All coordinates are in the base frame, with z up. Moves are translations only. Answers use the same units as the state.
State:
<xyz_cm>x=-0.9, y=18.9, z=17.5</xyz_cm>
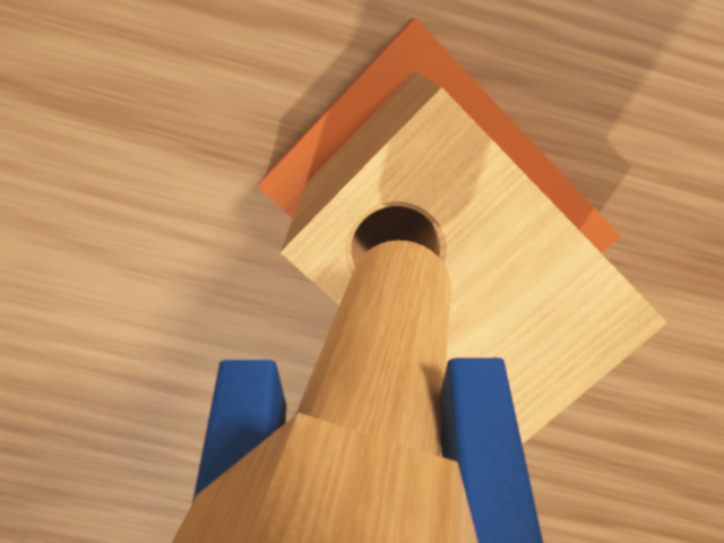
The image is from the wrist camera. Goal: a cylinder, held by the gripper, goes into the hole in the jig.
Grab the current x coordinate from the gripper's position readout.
-0.9 cm
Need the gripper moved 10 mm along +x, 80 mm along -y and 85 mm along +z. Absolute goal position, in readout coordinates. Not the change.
x=0.1, y=10.9, z=26.0
